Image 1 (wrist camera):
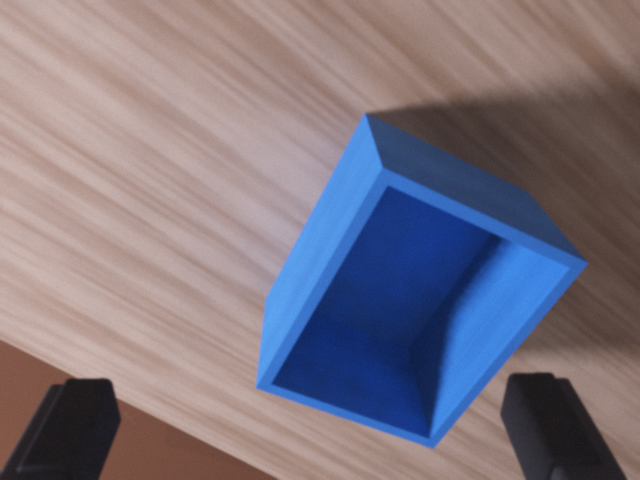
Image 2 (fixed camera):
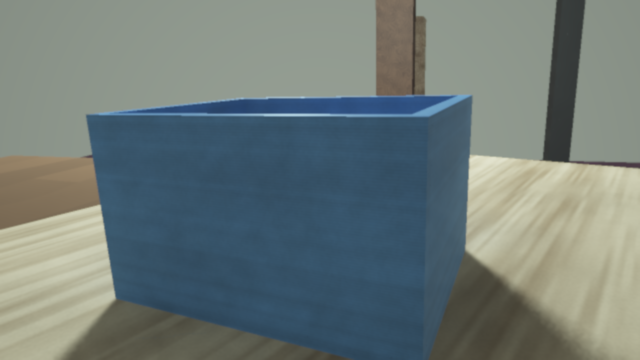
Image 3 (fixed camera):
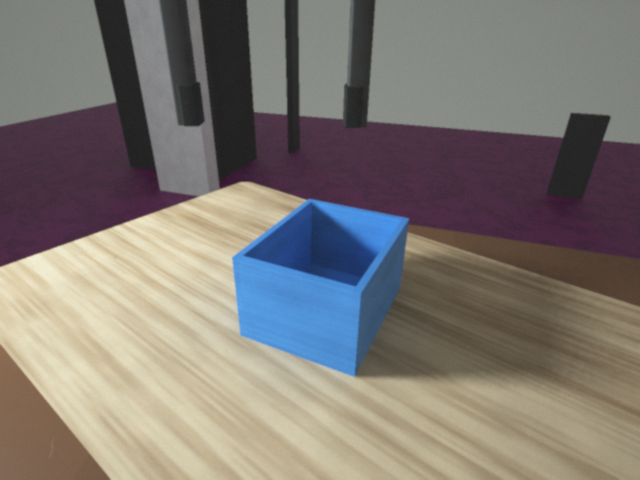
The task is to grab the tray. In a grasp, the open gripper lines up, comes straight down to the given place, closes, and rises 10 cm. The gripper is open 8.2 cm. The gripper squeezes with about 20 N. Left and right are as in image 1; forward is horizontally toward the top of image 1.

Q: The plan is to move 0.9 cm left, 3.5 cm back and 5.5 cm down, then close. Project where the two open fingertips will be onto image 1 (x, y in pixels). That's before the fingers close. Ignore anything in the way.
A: [160, 356] and [408, 353]

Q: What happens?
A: The fingers miss it, and close on air.

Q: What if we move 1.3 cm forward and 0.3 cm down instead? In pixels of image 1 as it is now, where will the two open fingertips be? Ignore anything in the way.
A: [112, 342] and [511, 338]
